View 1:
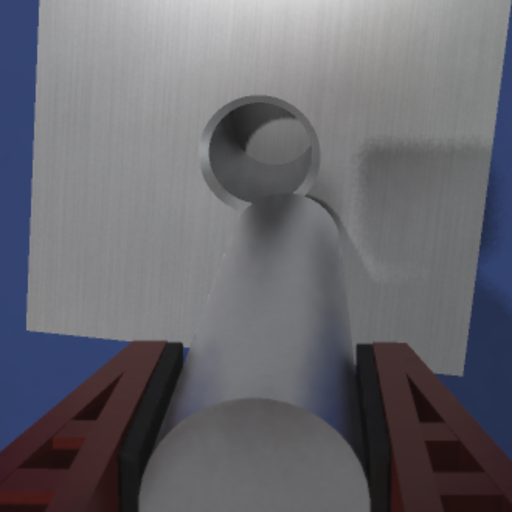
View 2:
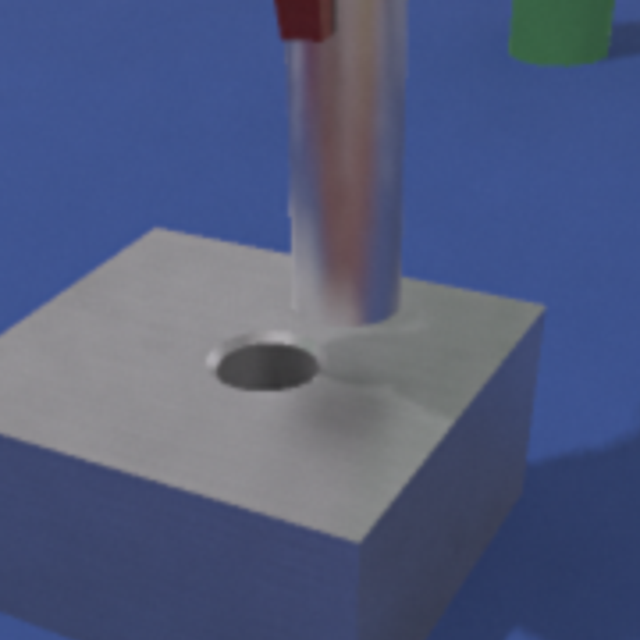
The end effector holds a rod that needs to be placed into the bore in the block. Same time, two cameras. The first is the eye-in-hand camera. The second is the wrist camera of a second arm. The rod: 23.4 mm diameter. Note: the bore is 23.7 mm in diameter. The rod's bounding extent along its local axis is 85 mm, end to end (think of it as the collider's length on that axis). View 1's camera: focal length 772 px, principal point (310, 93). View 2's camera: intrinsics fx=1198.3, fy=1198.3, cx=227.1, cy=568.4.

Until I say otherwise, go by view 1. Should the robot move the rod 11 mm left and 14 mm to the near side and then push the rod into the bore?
No. Tilt the rod's rear end 2.3° to the far side, pivoting on its leading end. Then make that move, and slide it straight in.
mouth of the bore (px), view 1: (259, 155)
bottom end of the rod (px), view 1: (285, 247)
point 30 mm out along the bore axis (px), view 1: (243, 191)
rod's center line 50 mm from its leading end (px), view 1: (272, 352)
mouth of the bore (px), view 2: (267, 360)
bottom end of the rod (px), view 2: (347, 304)
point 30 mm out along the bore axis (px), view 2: (263, 234)
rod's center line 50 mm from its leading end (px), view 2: (345, 64)
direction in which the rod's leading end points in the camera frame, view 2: [0.07, 0.80, 0.59]
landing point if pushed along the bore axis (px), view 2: (346, 359)
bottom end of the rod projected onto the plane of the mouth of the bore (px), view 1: (289, 227)
